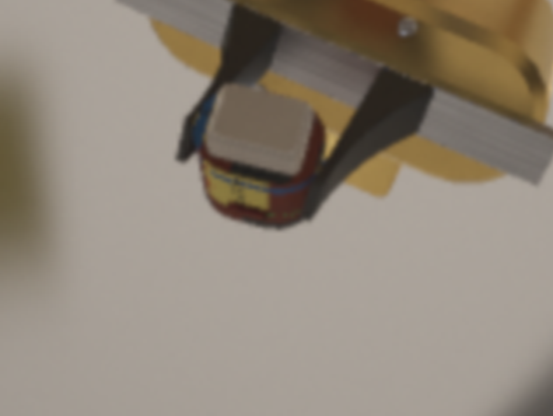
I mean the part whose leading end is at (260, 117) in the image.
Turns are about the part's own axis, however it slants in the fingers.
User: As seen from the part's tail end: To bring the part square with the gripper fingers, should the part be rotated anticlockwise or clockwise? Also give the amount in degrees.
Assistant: 12° anticlockwise
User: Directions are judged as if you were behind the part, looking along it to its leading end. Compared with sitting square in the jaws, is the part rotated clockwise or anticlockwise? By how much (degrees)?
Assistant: 12° clockwise
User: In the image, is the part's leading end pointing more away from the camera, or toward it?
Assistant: Toward
